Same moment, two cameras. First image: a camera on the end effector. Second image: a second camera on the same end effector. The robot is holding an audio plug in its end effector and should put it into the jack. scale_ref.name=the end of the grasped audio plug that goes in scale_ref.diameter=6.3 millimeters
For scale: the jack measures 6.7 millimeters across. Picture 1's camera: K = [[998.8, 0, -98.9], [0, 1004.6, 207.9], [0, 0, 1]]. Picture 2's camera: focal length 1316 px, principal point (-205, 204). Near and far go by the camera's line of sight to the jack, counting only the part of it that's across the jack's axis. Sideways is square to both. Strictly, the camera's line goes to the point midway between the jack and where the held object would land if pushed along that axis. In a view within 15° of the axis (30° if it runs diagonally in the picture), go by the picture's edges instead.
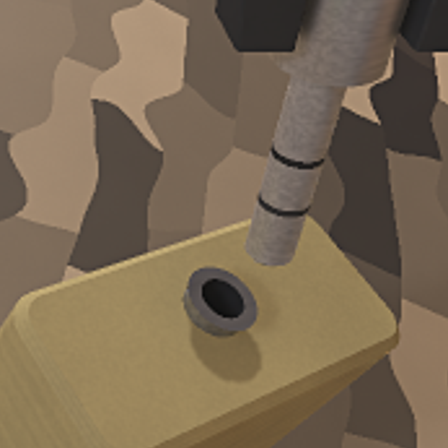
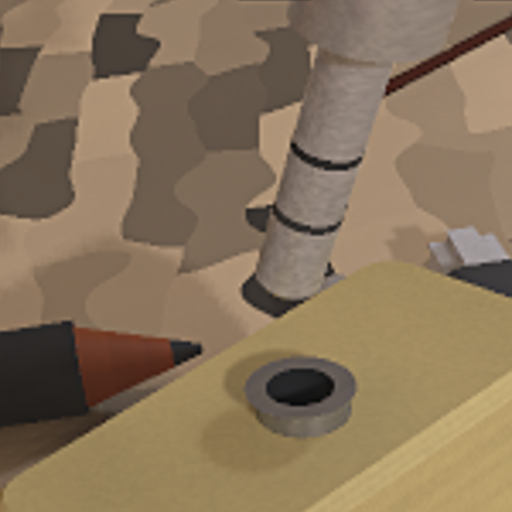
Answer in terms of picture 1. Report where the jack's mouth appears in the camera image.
(222, 298)

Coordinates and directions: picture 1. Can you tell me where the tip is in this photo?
(267, 255)

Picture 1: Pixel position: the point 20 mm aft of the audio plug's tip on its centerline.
(304, 130)

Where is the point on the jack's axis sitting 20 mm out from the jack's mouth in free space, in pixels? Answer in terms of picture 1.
(301, 214)

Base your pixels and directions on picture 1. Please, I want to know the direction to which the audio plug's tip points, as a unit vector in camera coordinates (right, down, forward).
[0.00, 0.79, 0.61]

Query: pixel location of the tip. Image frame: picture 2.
(285, 284)

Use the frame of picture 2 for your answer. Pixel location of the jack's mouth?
(299, 387)

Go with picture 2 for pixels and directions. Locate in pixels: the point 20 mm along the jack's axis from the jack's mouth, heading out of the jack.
(277, 218)

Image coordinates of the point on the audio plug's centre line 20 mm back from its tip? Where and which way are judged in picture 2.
(335, 119)

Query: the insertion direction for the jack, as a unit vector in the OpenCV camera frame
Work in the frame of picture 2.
[0.26, 0.88, 0.40]

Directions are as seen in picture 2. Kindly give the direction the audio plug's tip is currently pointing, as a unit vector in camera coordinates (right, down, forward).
[0.00, 0.79, 0.61]

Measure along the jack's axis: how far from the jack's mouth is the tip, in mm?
11.9 mm

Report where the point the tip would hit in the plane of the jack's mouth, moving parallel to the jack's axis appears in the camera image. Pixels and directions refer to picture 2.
(298, 382)

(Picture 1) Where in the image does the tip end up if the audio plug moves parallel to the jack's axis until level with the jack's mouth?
(222, 303)

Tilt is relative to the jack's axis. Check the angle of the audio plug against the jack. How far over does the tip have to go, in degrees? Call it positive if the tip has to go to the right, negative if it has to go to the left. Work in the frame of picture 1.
-20°

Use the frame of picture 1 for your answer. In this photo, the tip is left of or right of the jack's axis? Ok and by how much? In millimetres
0.5 mm right

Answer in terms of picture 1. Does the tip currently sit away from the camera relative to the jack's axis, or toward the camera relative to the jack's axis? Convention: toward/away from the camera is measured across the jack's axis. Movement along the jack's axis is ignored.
Toward
